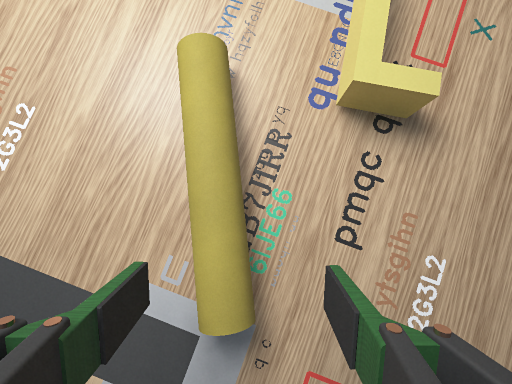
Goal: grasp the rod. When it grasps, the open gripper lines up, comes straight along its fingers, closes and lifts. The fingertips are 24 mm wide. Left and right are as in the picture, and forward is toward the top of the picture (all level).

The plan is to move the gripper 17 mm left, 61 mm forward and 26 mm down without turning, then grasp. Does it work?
Yes.
